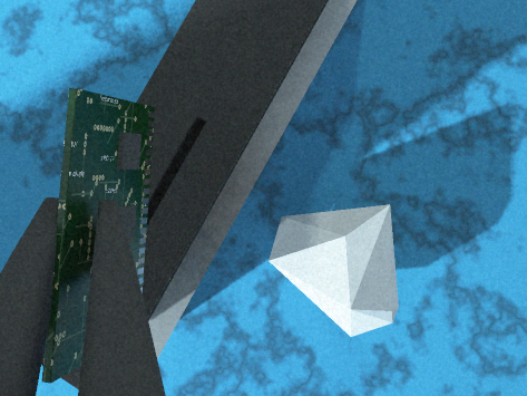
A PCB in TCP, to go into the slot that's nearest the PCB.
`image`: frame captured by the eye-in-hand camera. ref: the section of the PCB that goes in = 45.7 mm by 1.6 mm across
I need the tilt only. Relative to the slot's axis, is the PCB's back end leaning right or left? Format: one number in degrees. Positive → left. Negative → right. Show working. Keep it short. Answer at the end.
Leading end at [144, 215]
30 mm back along its center line: [84, 225]
If it were straight, that would be at [117, 235]
The difference has a component of 34.2 px left
At about 5.71 px/mm, that's 34.2 / 5.71 = 6.0 mm
Its back end leans asin(6.0 / 30) = 12° that way, so its leading end points right
Answer: +12

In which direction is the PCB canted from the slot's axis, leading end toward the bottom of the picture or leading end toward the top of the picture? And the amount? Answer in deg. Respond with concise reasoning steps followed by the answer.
Leading end at [144, 215]
30 mm back along its center line: [84, 225]
If it were straight, that would be at [117, 235]
The difference has a component of 8.9 px toward the top of the picture
At about 6.0 px/mm, that's 8.9 / 6.0 = 1.5 mm
Its back end leans asin(1.5 / 30) = 3° that way, so its leading end points toward the bottom of the picture
Answer: Down, 3°

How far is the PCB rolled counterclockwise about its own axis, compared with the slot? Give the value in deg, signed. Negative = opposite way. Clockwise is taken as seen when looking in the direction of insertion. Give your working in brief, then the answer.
Across its leading end, its midline runs from [136, 328] to [152, 108]
Matched to the slot, that would run from [91, 309] to [196, 122]
So it's rolled about 27° counterclockwise
Answer: +27

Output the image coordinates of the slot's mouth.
[150, 209]

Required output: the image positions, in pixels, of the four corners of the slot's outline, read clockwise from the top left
[196, 116], [206, 122], [102, 304], [92, 298]

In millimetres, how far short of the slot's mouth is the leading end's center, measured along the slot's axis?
Can't tell exactly when looking along the axis: about 0 to 17 mm. A look from the side would help.

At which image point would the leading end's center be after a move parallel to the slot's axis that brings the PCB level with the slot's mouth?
[151, 210]

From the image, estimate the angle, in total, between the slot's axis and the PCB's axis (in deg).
12°
